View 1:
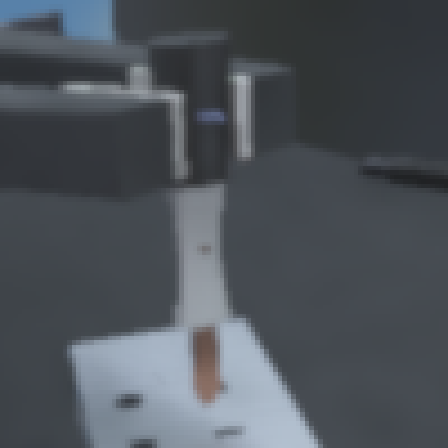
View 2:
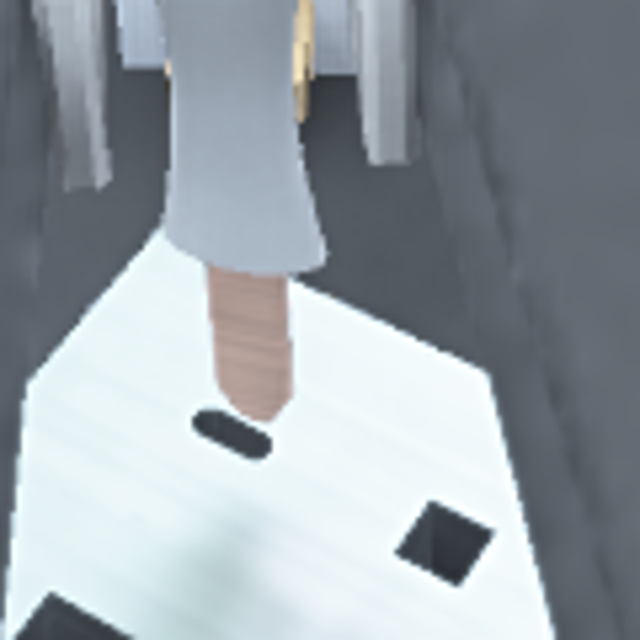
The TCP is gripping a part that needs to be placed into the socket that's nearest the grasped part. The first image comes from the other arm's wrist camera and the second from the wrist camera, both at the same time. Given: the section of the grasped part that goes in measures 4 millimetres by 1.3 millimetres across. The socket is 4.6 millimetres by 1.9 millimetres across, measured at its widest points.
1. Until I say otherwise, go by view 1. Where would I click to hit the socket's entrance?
(229, 431)

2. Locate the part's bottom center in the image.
(208, 403)

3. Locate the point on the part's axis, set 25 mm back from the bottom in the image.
(198, 236)

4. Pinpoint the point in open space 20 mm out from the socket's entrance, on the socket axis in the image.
(223, 302)

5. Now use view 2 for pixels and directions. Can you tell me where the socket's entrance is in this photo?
(232, 433)

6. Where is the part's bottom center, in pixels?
(257, 416)

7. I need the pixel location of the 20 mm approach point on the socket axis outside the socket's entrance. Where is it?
(208, 161)

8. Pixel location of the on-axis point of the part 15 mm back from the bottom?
(241, 208)

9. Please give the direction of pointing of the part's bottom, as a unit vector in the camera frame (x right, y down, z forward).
[0.06, 0.81, 0.59]

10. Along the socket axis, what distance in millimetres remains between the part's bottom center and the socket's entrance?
4.4 mm

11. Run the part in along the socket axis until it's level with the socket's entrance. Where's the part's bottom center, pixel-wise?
(261, 472)

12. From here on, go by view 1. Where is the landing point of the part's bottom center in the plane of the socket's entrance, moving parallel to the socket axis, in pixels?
(210, 430)

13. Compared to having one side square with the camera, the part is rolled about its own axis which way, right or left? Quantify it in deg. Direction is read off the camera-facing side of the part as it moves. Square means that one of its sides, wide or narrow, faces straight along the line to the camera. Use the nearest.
Unclear from this view: probably between 8° right and 80° right. I'd look again from closer, or from another side.

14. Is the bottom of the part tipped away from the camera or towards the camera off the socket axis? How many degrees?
0°

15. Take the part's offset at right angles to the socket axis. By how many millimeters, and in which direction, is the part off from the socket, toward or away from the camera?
0.7 mm away from the camera

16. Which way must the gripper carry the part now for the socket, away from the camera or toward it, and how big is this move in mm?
Toward the camera, 0.7 mm.

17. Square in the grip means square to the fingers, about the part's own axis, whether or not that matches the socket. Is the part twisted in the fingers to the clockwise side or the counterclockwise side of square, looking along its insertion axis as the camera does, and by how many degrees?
the clockwise side, 20 degrees

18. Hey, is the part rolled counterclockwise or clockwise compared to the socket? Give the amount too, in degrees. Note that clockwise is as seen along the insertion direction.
17° counterclockwise

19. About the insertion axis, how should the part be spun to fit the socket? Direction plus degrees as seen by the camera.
CW 17°
